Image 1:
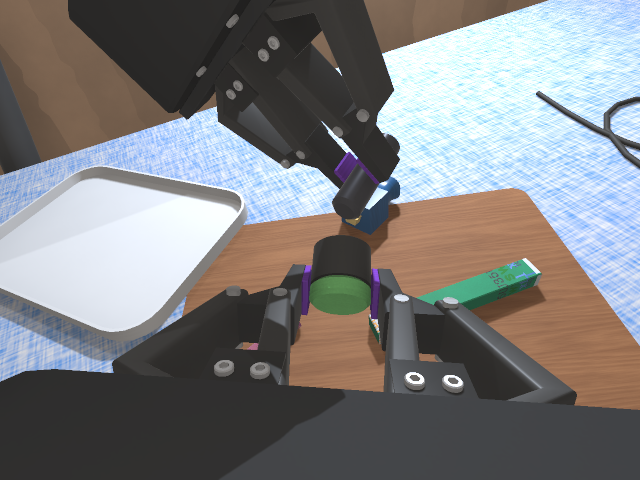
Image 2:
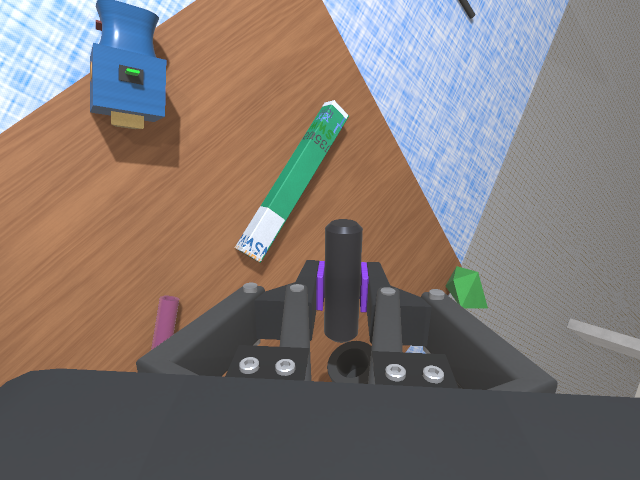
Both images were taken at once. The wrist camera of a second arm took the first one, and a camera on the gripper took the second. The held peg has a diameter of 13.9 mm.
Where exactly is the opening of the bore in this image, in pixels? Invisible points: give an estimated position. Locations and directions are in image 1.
(342, 250)
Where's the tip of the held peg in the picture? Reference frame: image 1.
(343, 211)
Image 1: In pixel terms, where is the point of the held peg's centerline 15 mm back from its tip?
(358, 188)
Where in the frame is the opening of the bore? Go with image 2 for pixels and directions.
(352, 362)
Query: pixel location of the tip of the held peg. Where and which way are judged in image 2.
(340, 335)
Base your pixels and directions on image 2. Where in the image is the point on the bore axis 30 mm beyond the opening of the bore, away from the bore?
(334, 319)
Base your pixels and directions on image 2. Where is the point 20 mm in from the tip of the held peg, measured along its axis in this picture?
(342, 292)
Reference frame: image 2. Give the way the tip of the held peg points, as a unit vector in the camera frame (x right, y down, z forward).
[-0.01, 0.94, 0.34]
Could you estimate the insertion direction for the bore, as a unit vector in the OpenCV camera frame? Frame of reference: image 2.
[0.29, 0.75, 0.59]
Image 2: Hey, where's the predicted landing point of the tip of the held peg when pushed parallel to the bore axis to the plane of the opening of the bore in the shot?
(352, 362)
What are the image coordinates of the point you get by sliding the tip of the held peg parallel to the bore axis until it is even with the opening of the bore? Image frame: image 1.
(342, 250)
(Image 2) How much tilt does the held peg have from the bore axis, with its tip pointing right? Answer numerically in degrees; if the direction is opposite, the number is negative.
-21
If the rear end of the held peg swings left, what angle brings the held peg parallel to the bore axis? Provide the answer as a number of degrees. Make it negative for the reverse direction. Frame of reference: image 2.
21
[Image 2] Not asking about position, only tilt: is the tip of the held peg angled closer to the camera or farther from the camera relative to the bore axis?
Closer
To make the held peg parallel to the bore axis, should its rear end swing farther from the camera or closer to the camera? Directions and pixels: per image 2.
Closer
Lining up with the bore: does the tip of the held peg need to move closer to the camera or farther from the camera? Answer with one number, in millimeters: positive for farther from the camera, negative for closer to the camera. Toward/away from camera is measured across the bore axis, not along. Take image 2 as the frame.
0.0
